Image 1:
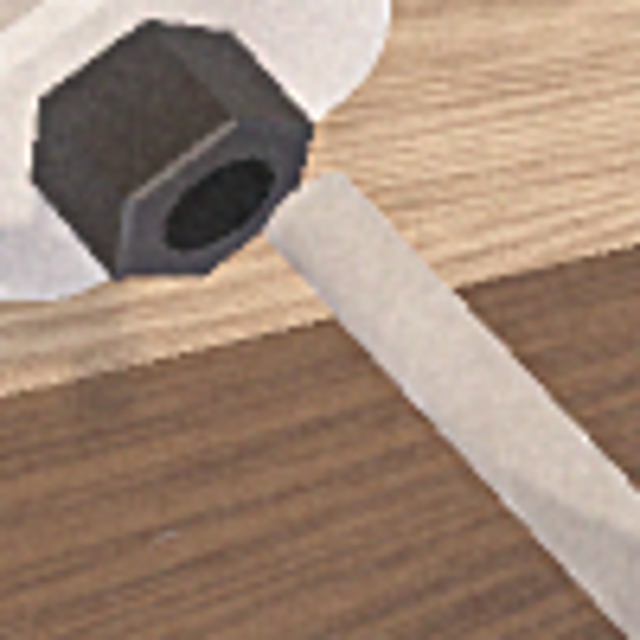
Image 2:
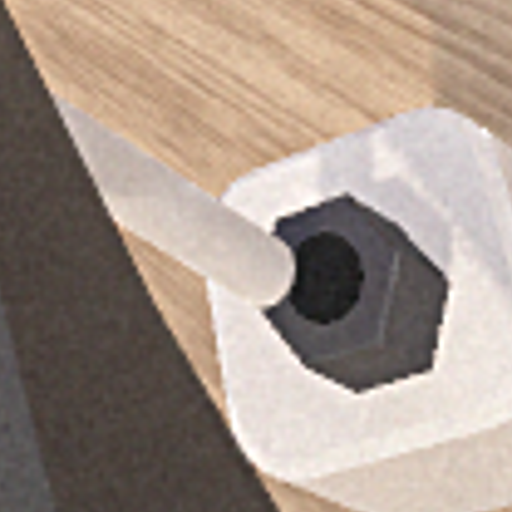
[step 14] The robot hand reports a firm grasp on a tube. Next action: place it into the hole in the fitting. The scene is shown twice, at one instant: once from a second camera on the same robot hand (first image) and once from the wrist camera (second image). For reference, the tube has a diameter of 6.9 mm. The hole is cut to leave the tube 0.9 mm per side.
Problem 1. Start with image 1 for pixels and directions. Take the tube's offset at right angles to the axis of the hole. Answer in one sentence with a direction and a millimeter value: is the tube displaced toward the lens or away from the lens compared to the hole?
It is displaced 0.9 mm away from the lens.
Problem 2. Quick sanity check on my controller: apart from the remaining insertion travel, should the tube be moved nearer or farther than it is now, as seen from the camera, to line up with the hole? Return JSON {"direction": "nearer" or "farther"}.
{"direction": "nearer"}
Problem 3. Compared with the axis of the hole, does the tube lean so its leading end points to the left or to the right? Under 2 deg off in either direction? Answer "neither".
neither
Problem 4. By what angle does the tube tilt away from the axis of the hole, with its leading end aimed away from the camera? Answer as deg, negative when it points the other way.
-5
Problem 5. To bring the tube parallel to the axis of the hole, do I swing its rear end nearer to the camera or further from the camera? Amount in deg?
5 deg nearer
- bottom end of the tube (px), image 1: x=306, y=207
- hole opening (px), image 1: x=219, y=205
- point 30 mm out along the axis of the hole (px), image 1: x=488, y=515
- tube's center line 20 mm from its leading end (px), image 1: x=493, y=411
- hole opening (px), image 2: x=324, y=277
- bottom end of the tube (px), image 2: x=265, y=271
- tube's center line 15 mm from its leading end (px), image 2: x=176, y=215
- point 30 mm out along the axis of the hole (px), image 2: x=151, y=183
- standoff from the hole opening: 3.9 mm
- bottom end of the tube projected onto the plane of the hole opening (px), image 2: x=285, y=282
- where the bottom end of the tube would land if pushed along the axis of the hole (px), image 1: x=273, y=170
